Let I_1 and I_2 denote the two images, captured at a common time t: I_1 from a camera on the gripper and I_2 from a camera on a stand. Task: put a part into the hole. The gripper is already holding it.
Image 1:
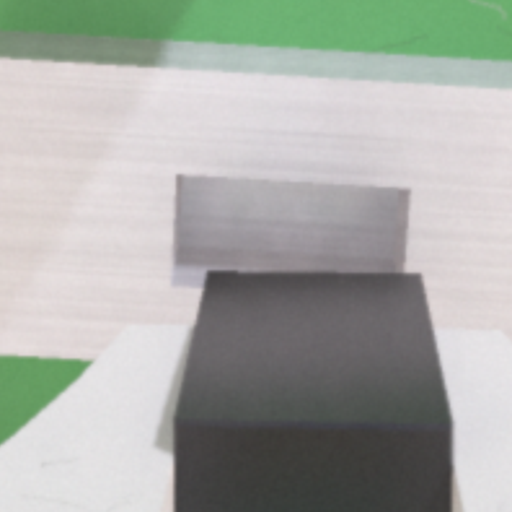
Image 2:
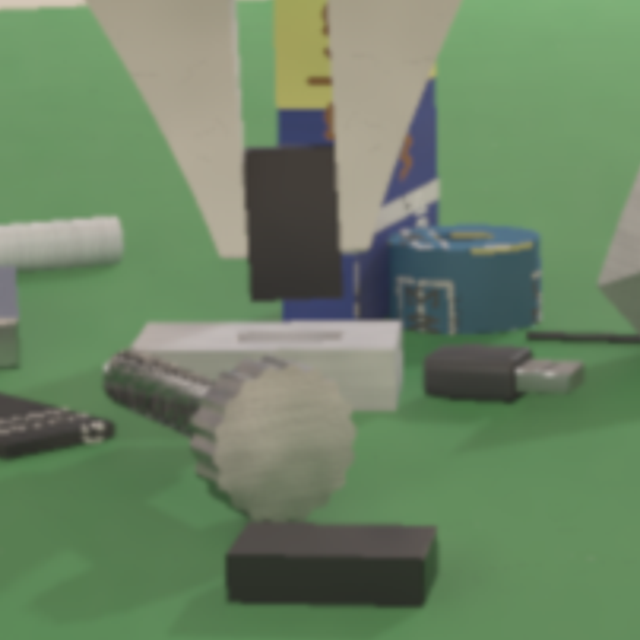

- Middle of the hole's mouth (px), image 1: (289, 237)
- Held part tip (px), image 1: (313, 313)
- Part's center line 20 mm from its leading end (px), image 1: (313, 405)
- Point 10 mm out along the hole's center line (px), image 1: (290, 274)
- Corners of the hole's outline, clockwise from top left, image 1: (176, 174), (410, 188), (402, 300), (170, 286)
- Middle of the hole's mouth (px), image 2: (288, 336)
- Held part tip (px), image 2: (297, 298)
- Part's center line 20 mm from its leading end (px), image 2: (292, 204)
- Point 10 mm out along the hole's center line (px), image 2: (287, 290)
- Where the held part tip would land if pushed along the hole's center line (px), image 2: (298, 340)
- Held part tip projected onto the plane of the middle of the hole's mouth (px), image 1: (311, 278)
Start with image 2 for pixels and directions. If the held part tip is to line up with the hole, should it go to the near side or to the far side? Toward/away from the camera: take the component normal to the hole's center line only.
Far side
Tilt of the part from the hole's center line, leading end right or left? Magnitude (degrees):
1° right
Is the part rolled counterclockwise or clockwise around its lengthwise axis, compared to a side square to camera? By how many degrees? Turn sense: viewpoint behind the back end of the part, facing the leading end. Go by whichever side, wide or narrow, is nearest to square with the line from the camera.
2° clockwise
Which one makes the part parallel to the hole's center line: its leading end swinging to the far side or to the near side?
Far side
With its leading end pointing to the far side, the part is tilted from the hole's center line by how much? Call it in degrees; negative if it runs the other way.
-2
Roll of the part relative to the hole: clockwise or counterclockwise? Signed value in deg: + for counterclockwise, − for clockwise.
3
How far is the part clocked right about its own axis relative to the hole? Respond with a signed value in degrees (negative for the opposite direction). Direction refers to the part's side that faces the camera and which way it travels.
3
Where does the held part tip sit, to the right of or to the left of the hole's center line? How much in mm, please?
2 mm right
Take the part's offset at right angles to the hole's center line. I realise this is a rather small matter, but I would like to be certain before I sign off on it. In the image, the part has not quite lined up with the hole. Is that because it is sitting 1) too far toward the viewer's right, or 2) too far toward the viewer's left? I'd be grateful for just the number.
1
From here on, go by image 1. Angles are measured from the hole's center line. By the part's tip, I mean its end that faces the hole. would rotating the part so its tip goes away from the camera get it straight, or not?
no
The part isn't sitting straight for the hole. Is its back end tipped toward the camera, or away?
Toward
